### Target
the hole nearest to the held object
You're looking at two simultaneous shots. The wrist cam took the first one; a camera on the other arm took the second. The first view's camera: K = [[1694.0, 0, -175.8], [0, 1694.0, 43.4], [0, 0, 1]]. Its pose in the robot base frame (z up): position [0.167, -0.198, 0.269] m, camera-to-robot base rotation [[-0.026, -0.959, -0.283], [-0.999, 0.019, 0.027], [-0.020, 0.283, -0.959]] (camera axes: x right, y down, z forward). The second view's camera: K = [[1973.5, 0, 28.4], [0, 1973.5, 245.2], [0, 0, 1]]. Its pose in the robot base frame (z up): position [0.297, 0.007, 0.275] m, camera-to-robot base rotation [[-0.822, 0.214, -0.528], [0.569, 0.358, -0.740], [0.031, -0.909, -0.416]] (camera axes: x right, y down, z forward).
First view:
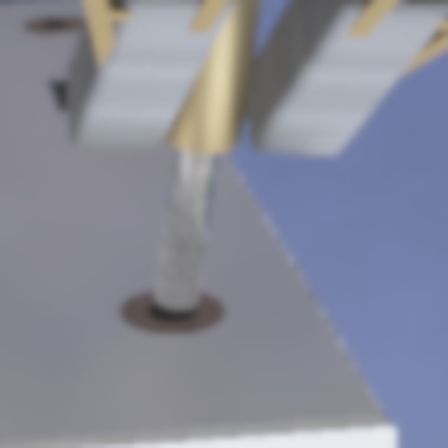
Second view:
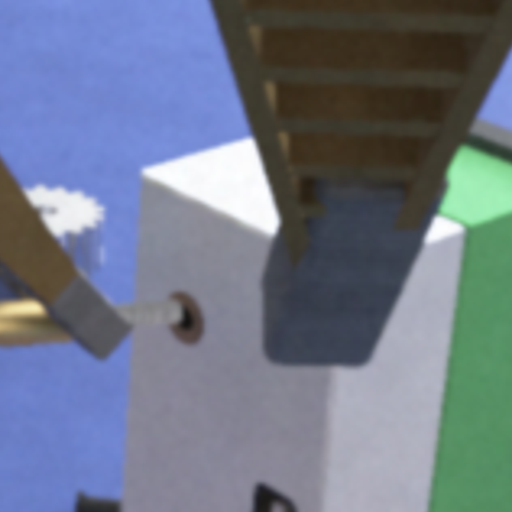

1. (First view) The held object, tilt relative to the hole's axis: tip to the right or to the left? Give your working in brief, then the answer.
Tip at [175, 302]
20 mm back along its center line: [201, 112]
If it were straight, that would be at [167, 99]
The difference has a component of 33.7 px to the right
At about 11.52 px/mm, that's 33.7 / 11.52 = 2.9 mm
Its back end leans asin(2.9 / 20) = 8° that way, so its tip points to the left
Answer: Left

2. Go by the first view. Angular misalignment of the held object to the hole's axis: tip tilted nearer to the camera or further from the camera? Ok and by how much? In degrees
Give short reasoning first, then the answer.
If it were straight, the held object would be seen about 64° from end-on
It's seen about 57° from end-on
Its back end leans 64 - 57 = 7° nearer to the camera, so its tip points further from the camera
Answer: 7 degrees further

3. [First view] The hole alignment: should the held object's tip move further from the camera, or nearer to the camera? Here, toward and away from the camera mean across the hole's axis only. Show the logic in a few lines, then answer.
The first view: tip at [175, 302], hole at [172, 311]
The second view: tip at [177, 311], hole at [184, 318]
Let g be the gap along the axis, d the offset away from the first view's camera, and s the offset to the right in the first view
s ≈ 0.4 mm
In the first view it looks 0.8 mm out along the axis: 0.9 g + 0.44 d = 0.8
In the second view it looks -1.5 mm across the axis (down is positive): 0.72 d - 0.69 s = -1.5
Solving: g = 1.7 mm, d = -1.7 mm
Answer: Further

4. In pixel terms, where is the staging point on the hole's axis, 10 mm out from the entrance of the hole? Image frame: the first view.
[167, 212]

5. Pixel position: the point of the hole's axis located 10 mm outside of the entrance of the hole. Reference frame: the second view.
[141, 333]

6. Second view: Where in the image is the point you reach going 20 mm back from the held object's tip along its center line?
[82, 318]

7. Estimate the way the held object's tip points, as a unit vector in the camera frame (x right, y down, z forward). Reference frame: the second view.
[0.83, -0.05, 0.55]

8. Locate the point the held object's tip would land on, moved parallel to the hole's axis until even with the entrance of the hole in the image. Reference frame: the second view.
[184, 308]

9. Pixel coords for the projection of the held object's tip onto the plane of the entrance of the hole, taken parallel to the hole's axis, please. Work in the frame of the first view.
[176, 319]
